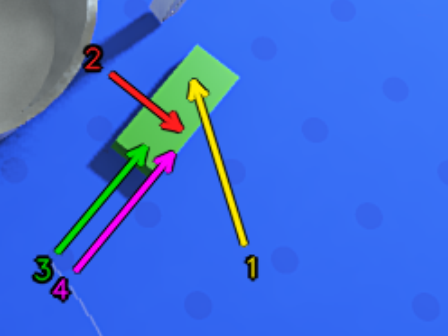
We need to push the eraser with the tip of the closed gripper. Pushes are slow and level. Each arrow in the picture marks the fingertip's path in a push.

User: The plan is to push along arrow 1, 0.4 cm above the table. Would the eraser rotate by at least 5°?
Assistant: Yes.
